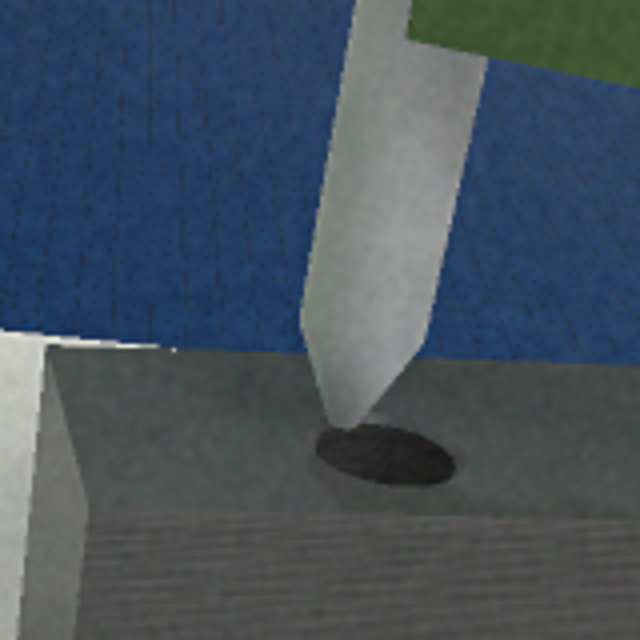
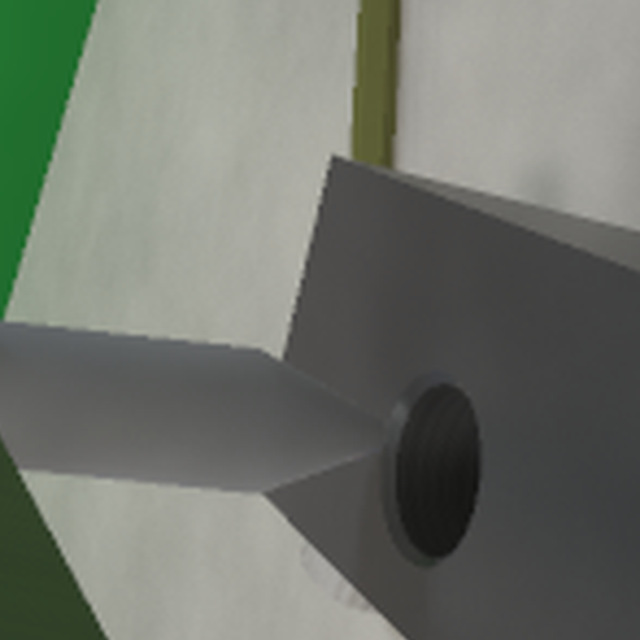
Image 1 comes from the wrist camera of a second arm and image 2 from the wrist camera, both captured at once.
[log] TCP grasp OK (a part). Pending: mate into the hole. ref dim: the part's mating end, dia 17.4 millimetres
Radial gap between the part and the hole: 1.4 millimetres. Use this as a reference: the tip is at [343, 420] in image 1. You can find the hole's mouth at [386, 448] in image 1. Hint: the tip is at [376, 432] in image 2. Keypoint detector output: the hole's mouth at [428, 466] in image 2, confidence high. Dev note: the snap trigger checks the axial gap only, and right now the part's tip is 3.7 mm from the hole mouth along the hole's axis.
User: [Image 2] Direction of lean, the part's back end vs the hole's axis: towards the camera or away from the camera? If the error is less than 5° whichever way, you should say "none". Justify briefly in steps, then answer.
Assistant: If it were straight, the part would be seen about 63° from end-on
It's seen about 66° from end-on
Its back end leans 66 - 63 = 3° away from the camera, so its tip points towards the camera
Answer: none
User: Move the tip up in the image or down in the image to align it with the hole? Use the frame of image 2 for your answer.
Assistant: down
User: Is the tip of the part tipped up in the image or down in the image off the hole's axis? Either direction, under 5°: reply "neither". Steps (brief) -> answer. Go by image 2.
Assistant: Tip at [376, 432]
30 mm back along its center line: [142, 408]
If it were straight, that would be at [150, 379]
The difference has a component of 29.9 px down in the image
At about 8.36 px/mm, that's 29.9 / 8.36 = 3.6 mm
Its back end leans asin(3.6 / 30) = 7° that way, so its tip points up in the image
Answer: up
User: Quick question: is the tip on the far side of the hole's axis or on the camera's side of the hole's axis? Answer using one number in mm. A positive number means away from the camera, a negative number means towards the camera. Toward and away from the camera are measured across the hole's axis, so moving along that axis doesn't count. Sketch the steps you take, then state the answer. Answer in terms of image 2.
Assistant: Image 2: tip at [376, 432], hole at [428, 466]
Image 1: tip at [343, 420], hole at [386, 448]
Let g be the gap along the axis, d the offset away from image 2's camera, and s the offset downward in image 2
s ≈ -2.6 mm
In image 2 it looks 6.3 mm out along the axis: 0.87 g + 0.49 d = 6.3
In image 1 it looks -6.8 mm across the axis (right is positive): -0.84 d + 0.55 s = -6.8
Solving: g = 3.6 mm, d = 6.4 mm
Answer: 6.4
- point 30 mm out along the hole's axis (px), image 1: [425, 252]
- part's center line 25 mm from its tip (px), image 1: [374, 267]
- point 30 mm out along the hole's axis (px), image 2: [194, 412]
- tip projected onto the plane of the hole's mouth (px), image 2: [404, 439]
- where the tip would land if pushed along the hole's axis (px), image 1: [339, 443]
